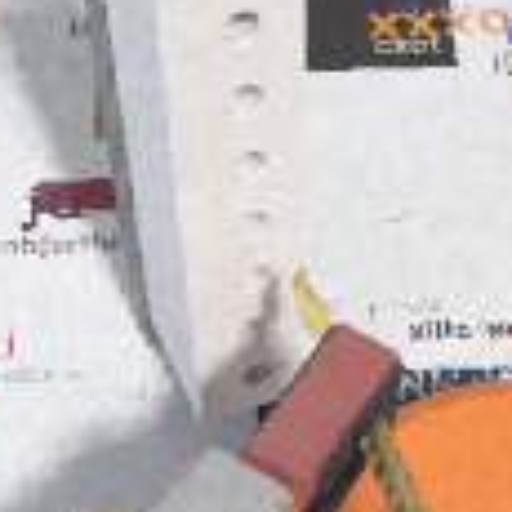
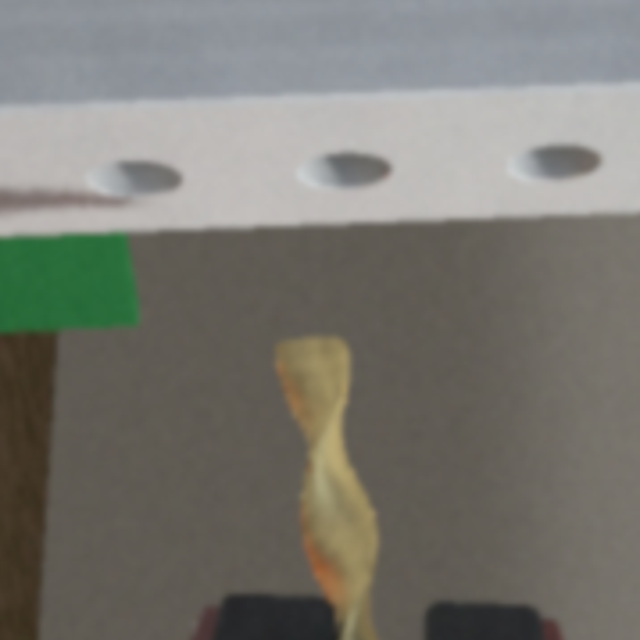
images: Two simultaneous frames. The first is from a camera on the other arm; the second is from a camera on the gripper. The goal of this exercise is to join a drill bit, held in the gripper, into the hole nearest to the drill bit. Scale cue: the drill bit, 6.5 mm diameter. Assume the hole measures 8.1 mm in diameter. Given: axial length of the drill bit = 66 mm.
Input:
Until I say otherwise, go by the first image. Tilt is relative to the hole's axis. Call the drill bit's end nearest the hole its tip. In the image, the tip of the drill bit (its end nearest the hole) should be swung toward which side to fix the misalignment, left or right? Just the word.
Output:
left
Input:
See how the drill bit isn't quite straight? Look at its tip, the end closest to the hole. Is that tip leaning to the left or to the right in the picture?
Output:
Right
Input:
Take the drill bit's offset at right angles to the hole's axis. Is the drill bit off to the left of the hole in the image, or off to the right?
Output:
It's off to the right.
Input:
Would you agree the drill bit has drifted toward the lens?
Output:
No
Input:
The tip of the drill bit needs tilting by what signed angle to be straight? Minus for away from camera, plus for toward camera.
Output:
+8°
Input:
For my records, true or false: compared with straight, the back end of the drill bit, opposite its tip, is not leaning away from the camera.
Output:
True
